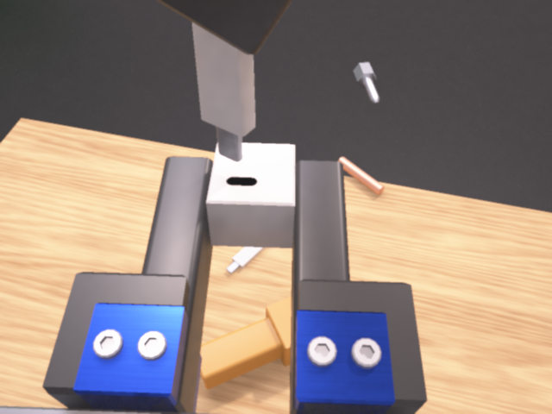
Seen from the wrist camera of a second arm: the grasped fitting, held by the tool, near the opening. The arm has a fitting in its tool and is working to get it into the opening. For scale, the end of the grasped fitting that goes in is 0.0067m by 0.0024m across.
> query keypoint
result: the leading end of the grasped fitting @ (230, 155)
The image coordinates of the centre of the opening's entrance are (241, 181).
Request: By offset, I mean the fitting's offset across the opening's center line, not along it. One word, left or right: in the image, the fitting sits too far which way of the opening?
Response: left
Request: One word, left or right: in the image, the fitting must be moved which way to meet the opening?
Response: right
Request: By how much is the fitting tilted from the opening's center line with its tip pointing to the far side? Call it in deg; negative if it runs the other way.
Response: 0
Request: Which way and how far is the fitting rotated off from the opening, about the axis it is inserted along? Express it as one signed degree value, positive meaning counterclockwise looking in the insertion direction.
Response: -32°
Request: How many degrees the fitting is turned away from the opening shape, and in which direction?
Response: 32° clockwise
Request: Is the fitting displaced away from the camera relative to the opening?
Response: Yes
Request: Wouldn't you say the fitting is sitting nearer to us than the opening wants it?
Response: No
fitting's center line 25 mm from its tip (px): (224, 61)
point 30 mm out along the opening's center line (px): (236, 69)
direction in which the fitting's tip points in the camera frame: [-0.02, 0.70, 0.71]
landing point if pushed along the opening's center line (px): (231, 169)
